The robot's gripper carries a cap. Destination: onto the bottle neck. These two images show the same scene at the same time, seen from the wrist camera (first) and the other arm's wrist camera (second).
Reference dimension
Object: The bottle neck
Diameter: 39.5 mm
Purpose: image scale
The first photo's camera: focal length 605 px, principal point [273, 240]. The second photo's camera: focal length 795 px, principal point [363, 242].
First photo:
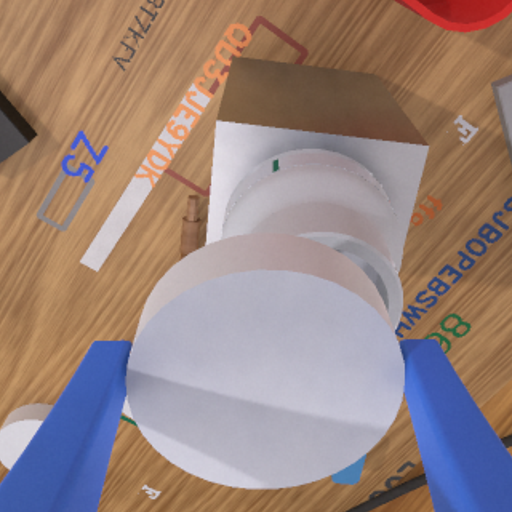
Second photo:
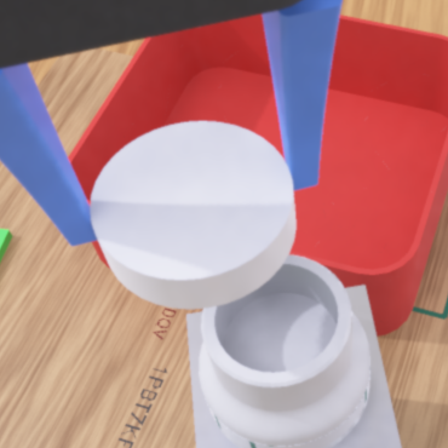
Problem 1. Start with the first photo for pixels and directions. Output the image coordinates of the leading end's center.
[264, 344]

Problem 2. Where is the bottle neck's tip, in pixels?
[318, 309]

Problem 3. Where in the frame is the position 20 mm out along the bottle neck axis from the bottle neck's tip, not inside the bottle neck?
[326, 364]

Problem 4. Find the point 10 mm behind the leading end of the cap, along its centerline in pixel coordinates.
[266, 380]

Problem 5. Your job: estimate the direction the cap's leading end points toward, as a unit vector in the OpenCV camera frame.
[-0.03, -0.45, 0.89]

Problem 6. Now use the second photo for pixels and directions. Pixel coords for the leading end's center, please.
[201, 227]

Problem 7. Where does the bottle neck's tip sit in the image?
[276, 315]

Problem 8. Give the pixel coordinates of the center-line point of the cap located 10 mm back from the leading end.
[194, 201]

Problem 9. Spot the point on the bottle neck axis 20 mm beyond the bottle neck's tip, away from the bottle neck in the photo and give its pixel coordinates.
[268, 275]

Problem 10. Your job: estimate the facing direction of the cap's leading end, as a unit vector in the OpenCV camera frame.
[-0.02, 0.57, 0.82]

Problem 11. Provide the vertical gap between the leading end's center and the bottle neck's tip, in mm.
29.2 mm

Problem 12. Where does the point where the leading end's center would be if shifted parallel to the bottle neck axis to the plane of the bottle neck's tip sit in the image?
[219, 290]

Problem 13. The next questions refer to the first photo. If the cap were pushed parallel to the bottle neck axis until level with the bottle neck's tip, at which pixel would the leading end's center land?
[264, 263]

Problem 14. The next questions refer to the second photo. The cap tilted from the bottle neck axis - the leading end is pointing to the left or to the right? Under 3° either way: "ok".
ok

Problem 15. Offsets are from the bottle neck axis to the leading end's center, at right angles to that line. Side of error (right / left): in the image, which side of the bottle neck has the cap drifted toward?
Left

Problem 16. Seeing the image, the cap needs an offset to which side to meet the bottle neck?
The right

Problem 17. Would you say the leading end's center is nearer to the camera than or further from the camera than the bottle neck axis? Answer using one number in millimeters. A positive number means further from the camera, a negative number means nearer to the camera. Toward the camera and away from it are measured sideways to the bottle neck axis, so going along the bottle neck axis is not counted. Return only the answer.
11.9

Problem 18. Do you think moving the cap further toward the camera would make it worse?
No
